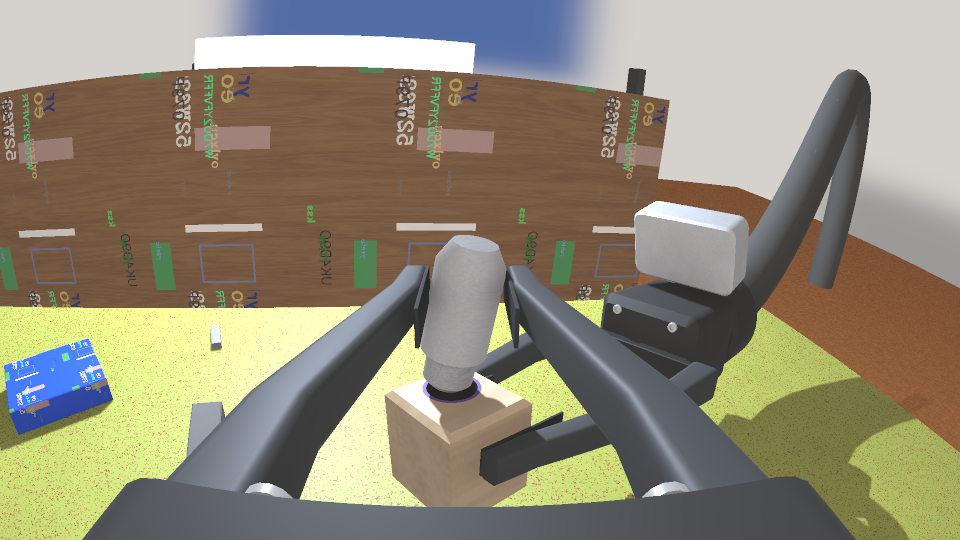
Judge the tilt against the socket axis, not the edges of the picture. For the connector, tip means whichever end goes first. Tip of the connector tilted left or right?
Left

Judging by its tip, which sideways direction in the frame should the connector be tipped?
Right

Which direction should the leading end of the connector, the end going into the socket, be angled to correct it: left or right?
right

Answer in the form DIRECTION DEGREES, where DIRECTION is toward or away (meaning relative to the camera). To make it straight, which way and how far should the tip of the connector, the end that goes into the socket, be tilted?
toward 5

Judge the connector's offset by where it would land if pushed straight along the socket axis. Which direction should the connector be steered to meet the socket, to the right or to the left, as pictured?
It should be steered to the right.

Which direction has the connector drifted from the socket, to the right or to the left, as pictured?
It has drifted to the left.
